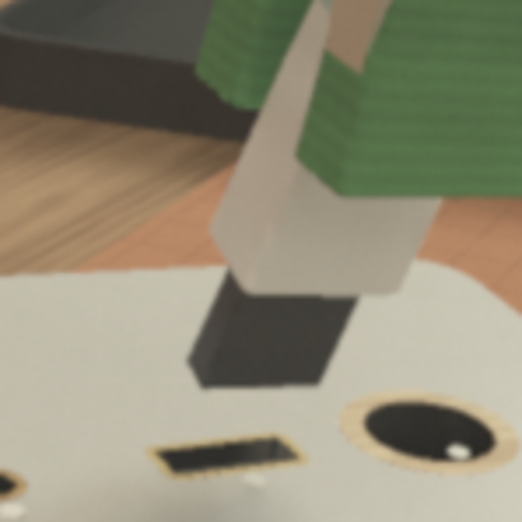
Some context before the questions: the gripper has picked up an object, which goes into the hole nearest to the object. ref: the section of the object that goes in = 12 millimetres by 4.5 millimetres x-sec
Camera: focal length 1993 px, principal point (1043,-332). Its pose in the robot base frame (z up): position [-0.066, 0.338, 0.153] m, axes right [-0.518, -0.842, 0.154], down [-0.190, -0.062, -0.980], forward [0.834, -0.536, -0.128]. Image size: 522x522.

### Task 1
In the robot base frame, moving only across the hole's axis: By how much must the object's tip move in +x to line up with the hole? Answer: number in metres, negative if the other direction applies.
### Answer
-0.001

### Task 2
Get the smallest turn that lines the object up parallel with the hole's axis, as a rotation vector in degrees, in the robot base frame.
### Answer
[-5, 10, 2]

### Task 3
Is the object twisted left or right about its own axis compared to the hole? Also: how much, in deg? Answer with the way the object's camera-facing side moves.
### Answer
2.5 degrees left

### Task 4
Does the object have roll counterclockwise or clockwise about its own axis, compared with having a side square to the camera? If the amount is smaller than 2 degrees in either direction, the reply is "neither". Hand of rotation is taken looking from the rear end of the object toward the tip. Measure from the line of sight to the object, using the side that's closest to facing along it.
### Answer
Counterclockwise

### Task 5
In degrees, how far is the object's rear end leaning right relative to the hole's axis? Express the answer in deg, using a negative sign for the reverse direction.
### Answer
8.1

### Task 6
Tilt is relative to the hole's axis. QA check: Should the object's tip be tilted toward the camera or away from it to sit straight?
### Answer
The tip should be tilted 8.3° toward the camera.

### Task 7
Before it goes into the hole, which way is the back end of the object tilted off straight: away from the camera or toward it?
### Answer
The back end is tilted 8.3° toward the camera.

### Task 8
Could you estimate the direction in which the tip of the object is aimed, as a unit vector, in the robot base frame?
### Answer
[0.14, 0.26, -0.96]

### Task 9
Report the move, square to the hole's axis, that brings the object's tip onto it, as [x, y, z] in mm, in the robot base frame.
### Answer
[-0.6, 0.4, 0.1]

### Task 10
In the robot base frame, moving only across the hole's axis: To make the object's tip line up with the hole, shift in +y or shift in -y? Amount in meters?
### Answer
0.000 m
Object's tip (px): (252,375)
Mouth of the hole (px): (228,455)
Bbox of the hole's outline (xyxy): [152, 436, 302, 476]
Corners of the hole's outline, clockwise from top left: (152,450), (278,436), (302,460), (175,476)
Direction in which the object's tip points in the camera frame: [-0.43, 0.90, 0.10]
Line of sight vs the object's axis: 58.7 degrees
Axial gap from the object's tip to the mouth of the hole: 0.008 m
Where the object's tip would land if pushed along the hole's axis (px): (231,452)
